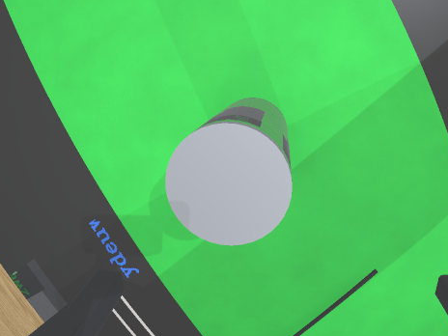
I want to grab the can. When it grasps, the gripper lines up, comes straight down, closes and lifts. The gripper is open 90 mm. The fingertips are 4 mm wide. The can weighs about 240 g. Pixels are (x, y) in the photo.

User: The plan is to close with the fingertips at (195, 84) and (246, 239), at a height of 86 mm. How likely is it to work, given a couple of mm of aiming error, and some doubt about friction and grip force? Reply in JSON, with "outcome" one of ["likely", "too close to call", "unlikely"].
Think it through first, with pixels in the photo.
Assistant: Way in: clear.
The fingers overlap it by 48 mm from their tips.
Width at the pads: 50 mm
Once gripped, the pads press on it about 15° from head-on.
Weight: about 240 g
Center of mass: (243, 151), 11 mm horizontally from the middle of where it's gripped
The pads can hold that.
Answer: {"outcome": "likely"}
